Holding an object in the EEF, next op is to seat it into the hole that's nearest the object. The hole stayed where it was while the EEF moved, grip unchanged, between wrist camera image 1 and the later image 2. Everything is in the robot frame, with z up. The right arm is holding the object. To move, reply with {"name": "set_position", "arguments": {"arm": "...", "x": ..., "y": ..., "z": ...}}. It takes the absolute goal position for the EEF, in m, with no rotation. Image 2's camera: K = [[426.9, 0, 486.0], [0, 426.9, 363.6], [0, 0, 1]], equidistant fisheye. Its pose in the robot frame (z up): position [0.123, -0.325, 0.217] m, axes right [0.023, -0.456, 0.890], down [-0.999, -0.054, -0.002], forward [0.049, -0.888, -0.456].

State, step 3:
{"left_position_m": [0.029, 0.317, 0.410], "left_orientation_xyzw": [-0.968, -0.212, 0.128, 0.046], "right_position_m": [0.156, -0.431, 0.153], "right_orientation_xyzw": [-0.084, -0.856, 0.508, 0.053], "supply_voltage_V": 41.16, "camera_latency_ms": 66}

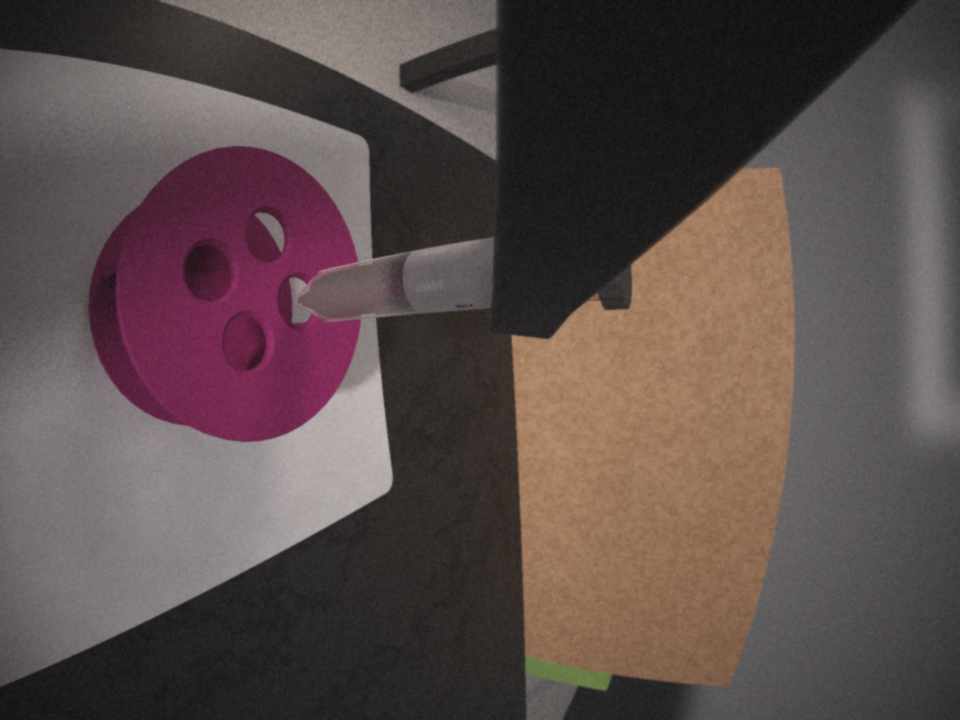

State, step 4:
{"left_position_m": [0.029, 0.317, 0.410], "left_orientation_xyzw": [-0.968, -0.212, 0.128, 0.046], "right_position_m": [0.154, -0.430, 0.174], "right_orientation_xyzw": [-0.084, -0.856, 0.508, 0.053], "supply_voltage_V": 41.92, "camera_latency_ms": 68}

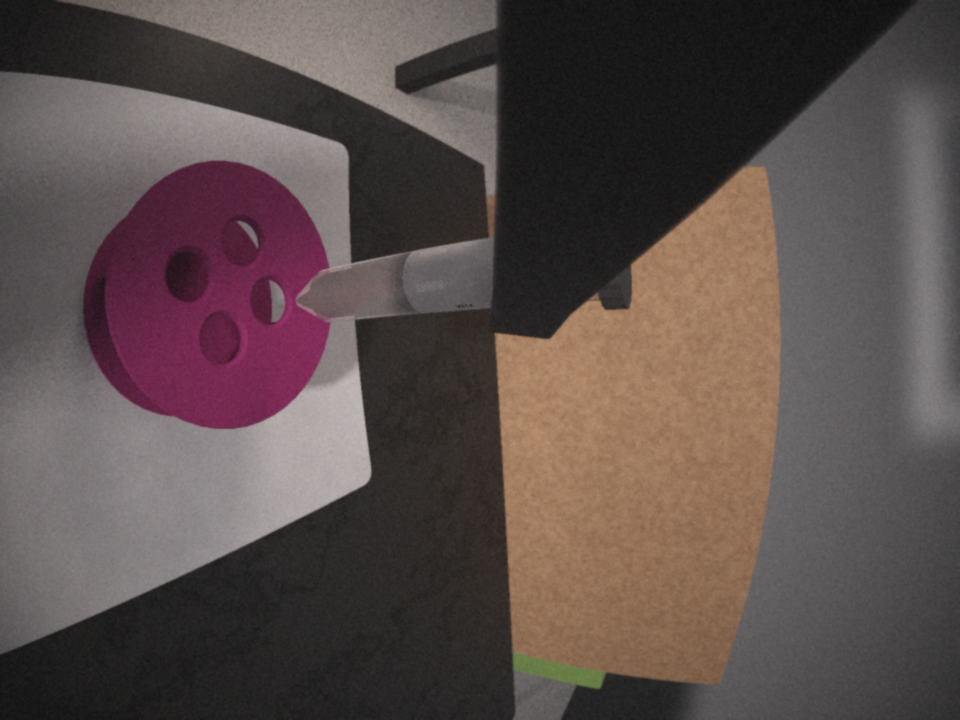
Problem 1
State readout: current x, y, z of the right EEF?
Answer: [0.154, -0.430, 0.174]
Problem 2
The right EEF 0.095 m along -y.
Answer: {"name": "set_position", "arguments": {"arm": "right", "x": 0.154, "y": -0.525, "z": 0.174}}
